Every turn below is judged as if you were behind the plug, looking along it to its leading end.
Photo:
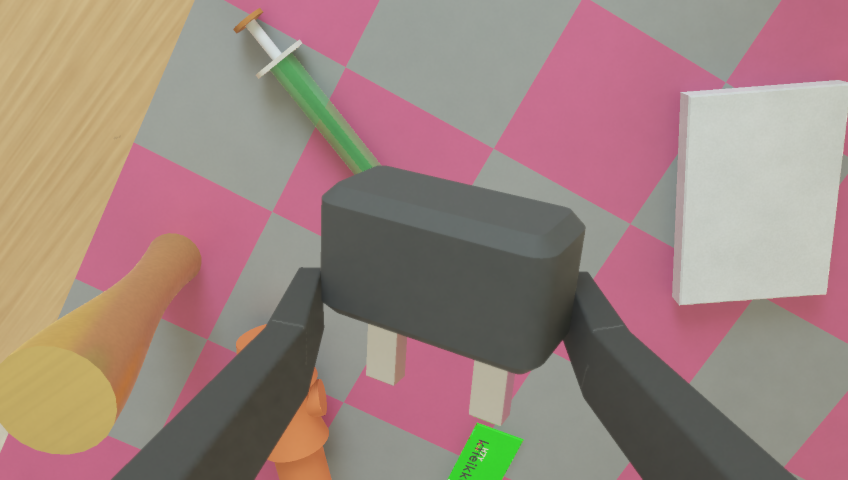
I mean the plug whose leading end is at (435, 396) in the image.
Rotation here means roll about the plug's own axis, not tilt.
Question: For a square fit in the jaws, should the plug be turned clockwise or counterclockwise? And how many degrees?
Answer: counterclockwise, 29°
